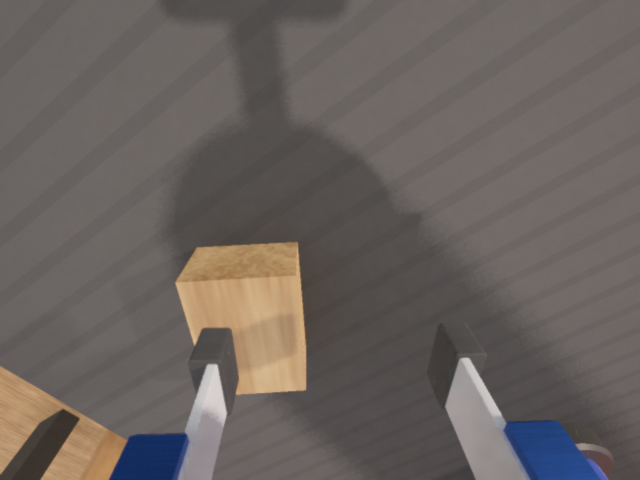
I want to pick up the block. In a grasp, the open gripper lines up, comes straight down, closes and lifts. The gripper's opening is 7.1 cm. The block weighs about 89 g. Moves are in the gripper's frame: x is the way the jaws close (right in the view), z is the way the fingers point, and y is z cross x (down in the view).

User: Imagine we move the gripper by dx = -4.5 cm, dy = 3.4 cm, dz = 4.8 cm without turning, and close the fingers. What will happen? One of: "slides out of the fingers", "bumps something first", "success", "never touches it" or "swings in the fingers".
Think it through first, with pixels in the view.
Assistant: Open fingertips: (174, 332) and (307, 330)
Their height above the table: 2.7 cm
Way in: clear.
The fingers overlap it by 0.7 cm from their tips.
Width at the pads: 5.5 cm
Once gripped, the pads press on it head-on.
Weight: about 89 g
Center of mass: (252, 320), 0.1 cm horizontally from the middle of where it's gripped
The pads can hold that.
Answer: success
